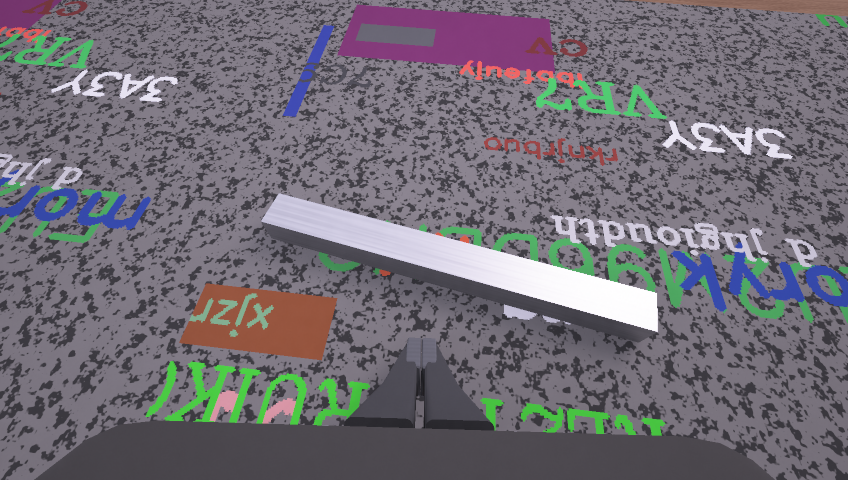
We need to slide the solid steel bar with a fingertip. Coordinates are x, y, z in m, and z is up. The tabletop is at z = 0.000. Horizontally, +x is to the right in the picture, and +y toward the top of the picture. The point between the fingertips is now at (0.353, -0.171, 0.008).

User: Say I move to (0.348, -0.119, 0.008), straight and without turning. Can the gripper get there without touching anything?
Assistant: No.
